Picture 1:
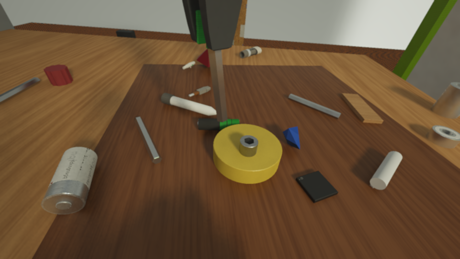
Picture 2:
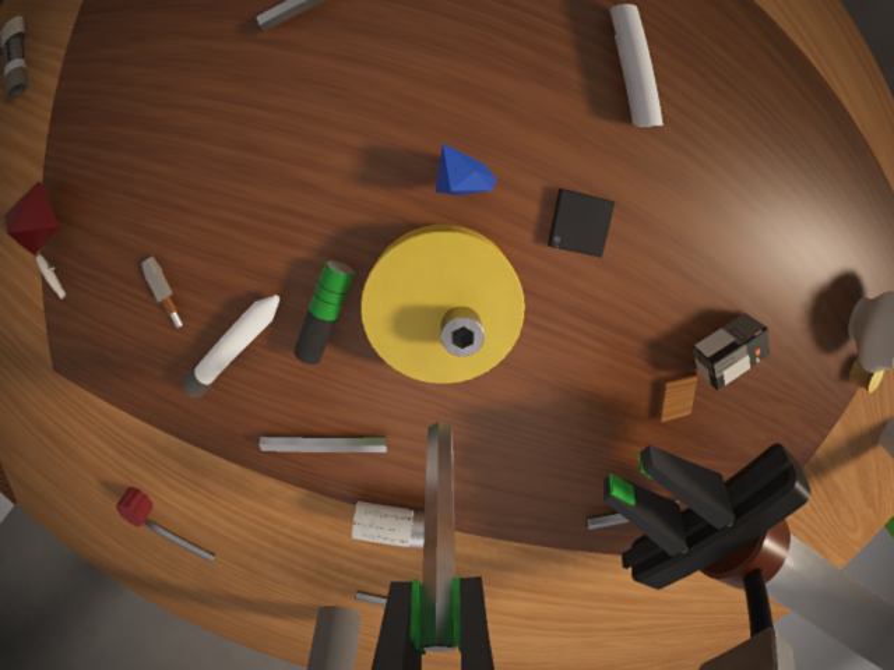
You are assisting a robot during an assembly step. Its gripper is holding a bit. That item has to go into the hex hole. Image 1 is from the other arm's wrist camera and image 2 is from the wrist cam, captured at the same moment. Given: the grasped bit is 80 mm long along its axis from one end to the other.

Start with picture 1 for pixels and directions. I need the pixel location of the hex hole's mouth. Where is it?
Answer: (249, 140)
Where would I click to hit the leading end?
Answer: (222, 119)
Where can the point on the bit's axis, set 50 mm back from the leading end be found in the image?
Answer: (215, 61)
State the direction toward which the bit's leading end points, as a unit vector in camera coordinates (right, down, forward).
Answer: [0.06, 0.75, 0.66]
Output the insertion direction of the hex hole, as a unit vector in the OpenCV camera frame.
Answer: [-0.06, 0.79, 0.62]
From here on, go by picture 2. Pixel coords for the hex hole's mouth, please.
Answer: (462, 337)
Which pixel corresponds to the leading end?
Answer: (440, 429)
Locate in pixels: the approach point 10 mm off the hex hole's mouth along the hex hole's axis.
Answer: (464, 349)
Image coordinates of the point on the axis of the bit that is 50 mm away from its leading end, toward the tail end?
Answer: (439, 551)
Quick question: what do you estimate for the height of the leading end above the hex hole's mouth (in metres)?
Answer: 0.0265 m
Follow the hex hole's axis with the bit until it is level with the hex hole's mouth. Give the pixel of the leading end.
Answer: (440, 390)
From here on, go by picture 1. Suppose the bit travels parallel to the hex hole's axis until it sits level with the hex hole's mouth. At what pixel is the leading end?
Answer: (221, 142)
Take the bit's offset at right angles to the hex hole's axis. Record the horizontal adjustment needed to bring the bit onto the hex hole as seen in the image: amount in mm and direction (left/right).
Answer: 25.9 mm right
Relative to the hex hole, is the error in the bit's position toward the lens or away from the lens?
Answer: Toward the lens
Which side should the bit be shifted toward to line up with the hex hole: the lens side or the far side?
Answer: the far side
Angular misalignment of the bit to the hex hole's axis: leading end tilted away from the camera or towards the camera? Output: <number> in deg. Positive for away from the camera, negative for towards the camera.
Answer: 4
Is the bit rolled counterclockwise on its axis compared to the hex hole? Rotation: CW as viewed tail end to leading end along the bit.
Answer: yes
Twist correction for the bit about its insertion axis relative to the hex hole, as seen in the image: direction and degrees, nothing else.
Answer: clockwise 9°
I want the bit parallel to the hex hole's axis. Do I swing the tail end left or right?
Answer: right
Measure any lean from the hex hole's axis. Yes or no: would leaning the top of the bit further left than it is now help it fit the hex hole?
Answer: no
